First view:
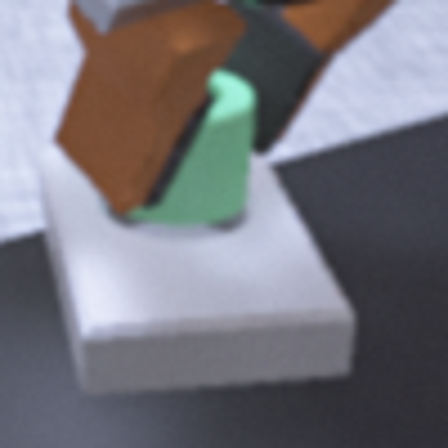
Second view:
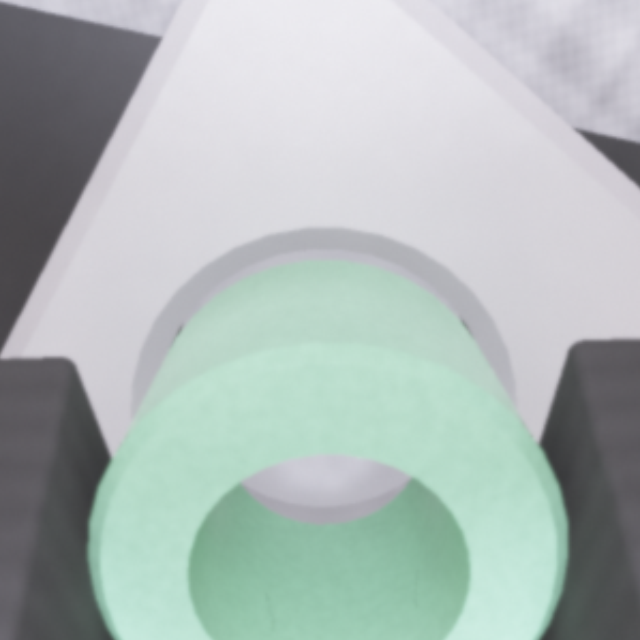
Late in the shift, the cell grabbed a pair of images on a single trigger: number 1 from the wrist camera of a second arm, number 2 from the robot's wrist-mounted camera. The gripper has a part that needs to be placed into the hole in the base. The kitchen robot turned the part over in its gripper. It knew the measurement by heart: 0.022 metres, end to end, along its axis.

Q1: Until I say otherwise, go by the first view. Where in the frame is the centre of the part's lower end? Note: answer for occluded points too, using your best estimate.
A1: (178, 192)

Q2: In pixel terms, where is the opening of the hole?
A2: (177, 200)

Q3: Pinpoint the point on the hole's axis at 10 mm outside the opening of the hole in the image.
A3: (179, 156)

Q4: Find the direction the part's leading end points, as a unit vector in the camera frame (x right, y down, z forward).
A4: [-0.02, 0.89, 0.45]

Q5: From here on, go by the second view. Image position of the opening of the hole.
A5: (324, 429)

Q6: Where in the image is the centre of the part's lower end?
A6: (324, 437)

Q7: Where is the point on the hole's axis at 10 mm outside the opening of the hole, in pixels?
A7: (326, 481)

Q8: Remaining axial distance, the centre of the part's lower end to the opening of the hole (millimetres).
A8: 1.8 mm

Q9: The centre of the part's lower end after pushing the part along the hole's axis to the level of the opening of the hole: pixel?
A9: (324, 428)

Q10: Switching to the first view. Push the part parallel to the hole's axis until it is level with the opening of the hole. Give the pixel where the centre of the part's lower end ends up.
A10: (177, 200)
